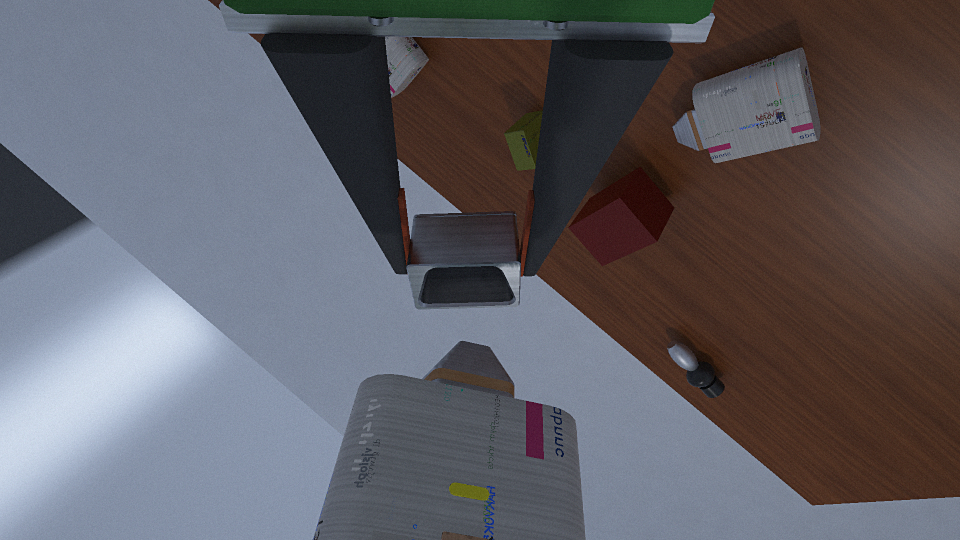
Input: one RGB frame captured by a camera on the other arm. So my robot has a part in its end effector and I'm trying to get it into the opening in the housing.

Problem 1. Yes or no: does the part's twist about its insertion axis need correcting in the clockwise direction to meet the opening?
No
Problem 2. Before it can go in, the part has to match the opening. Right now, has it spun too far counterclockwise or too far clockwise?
clockwise
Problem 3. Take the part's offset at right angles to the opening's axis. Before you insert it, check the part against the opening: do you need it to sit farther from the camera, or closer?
Closer
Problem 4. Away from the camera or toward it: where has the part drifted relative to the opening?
Away from it
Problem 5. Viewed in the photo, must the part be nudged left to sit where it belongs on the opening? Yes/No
Yes
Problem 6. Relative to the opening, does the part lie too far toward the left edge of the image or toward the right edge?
It lies too far toward the right edge.
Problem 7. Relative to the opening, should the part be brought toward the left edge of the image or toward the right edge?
It should be brought toward the left edge.
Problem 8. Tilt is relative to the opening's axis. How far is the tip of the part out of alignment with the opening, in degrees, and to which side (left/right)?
4.5 degrees, right
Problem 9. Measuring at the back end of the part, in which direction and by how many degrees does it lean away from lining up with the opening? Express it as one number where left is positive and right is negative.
+4.5°
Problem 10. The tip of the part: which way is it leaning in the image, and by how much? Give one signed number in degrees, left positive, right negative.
-4.5°
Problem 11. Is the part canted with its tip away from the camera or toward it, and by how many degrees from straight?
Tip away from the camera, 3.5°
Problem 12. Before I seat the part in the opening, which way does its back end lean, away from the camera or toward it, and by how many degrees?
Toward the camera, by 3.5 degrees.
